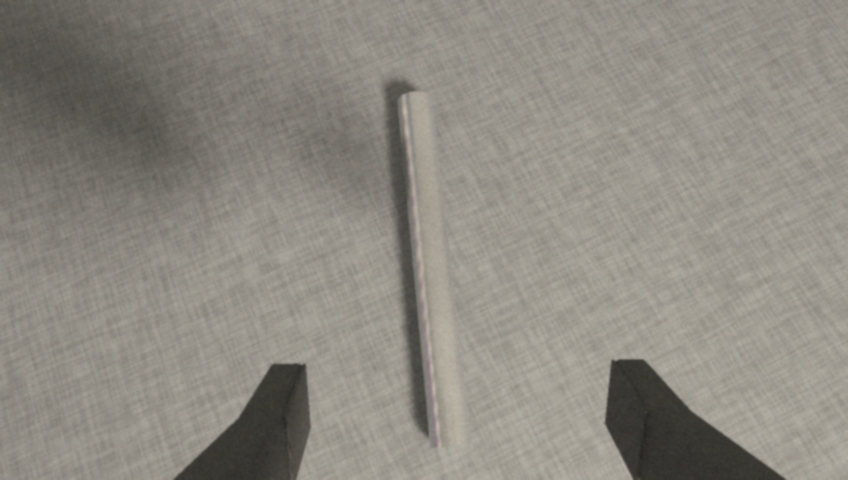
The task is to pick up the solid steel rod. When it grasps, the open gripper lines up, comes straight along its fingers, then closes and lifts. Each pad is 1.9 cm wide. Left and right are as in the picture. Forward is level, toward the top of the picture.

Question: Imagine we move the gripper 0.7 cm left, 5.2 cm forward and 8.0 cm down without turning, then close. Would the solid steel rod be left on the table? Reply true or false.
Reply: true

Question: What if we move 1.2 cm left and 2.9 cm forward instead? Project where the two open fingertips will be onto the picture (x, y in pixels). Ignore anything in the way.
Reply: [267, 283] and [550, 280]

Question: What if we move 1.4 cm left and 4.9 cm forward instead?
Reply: [269, 210] and [541, 208]
